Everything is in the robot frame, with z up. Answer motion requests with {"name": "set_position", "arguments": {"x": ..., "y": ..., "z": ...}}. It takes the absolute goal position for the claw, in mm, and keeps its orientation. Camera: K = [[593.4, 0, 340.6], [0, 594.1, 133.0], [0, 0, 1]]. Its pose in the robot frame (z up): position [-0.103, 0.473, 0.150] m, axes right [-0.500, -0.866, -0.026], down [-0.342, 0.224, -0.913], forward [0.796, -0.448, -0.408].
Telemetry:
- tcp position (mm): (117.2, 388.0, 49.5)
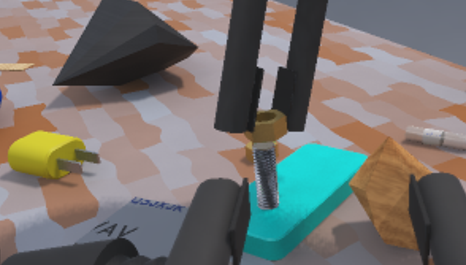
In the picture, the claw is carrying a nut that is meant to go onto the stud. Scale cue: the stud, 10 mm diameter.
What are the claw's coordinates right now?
(117.2, 388.0, 49.5)
